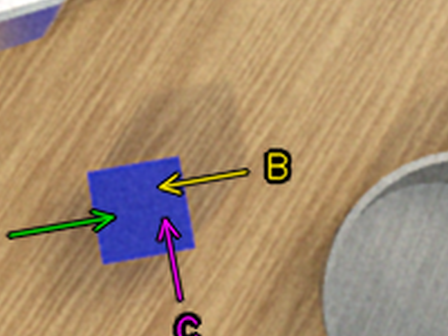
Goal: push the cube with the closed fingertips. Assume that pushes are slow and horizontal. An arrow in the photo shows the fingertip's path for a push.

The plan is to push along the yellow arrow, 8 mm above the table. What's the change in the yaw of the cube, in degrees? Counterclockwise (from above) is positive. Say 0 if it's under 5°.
14
